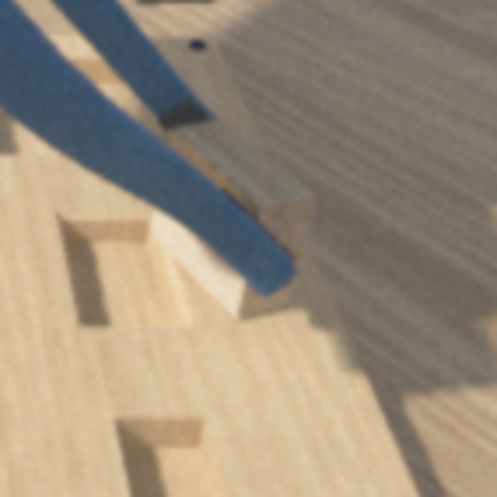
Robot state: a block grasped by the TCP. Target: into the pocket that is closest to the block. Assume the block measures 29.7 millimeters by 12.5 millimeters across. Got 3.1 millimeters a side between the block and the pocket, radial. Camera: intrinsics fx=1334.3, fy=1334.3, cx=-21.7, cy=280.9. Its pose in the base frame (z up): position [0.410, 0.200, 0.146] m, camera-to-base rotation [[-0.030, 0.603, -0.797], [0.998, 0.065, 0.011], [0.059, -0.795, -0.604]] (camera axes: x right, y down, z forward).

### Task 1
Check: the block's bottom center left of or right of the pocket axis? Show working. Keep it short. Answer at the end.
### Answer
Bottom at (217, 269), pocket at (120, 265)
Gap along the axis ≈ 0.5 mm
Pushed straight in, it lands at (217, 271)
Its miss has a component of 96.4 px right
Scale that way ≈ 5.06 px/mm
Offset = 96.4 / 5.06 = 19.1 mm
Answer: right

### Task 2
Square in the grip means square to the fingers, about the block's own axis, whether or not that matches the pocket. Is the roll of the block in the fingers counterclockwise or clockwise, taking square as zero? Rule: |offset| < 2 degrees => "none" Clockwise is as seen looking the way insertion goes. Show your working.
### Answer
Across its bottom, its midline runs from (192, 276) to (243, 263)
Square in the fingers, that would run from (187, 269) to (248, 270)
So it's rolled about 23° counterclockwise
Answer: counterclockwise

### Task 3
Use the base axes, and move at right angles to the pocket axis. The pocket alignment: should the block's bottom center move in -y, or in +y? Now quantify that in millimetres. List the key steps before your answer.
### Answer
Move right ≈ -19.1 mm, along [0.19, 0.98, 0.00]
Move away from the camera ≈ -3.5 mm, along [-0.98, 0.19, 0.00]
y: -19.1 × 0.98 + -3.5 × 0.19 = -19.4 mm
Answer: -y, 19.4 mm

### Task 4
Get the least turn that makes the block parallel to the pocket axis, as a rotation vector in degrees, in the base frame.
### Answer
[0, 1, 0]

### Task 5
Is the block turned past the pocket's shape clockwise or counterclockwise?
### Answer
counterclockwise

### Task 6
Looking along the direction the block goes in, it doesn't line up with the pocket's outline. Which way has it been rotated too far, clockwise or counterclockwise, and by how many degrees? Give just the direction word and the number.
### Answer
counterclockwise 23

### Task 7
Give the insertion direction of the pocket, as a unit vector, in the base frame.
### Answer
[0.00, 0.00, -1.00]

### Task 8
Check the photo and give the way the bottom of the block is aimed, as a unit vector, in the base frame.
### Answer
[0.02, 0.00, -1.00]
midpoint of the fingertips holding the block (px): (257, 220)
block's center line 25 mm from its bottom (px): (239, 162)
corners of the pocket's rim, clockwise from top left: (63, 213), (151, 214), (183, 322), (86, 321)
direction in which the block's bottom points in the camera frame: [-0.06, 0.81, 0.59]
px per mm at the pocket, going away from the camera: 2.9
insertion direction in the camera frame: [-0.06, 0.79, 0.60]
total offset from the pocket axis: 19.4 mm
